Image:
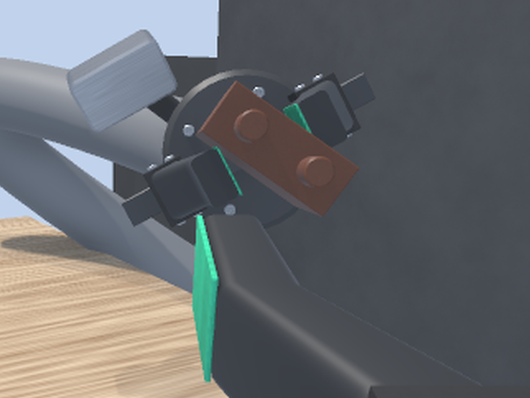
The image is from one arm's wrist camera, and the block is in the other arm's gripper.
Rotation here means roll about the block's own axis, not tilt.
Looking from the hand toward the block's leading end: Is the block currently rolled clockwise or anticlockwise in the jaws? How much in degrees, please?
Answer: 27 degrees clockwise
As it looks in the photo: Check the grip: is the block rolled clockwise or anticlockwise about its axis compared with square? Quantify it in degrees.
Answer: 27 degrees anticlockwise
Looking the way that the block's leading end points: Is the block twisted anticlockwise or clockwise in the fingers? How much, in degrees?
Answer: 27 degrees clockwise
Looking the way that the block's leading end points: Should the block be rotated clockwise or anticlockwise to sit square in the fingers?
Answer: Anticlockwise
